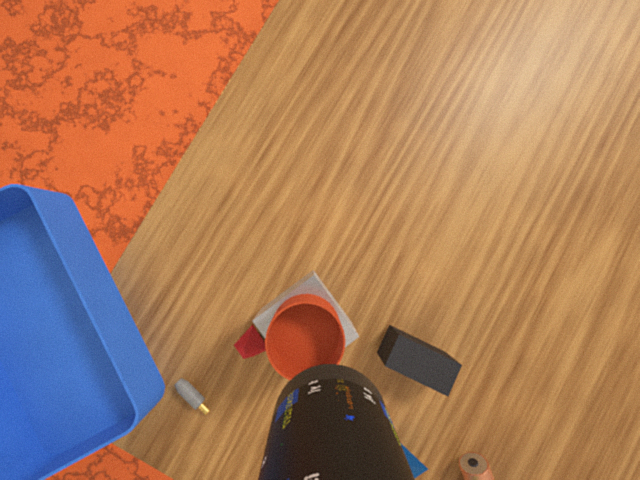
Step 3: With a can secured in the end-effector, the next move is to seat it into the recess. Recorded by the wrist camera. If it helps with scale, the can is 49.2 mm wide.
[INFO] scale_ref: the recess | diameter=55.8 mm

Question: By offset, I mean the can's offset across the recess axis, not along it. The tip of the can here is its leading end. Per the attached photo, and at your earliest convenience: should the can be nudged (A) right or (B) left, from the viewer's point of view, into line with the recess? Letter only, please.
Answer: B

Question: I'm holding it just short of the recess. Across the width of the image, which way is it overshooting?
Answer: To the right.

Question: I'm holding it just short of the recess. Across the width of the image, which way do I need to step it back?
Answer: To the left.

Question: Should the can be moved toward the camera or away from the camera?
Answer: toward the camera

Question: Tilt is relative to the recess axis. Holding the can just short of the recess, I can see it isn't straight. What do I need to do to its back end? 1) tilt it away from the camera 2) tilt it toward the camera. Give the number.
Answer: 2

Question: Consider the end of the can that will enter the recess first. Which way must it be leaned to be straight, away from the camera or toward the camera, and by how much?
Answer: Away from the camera, 3°
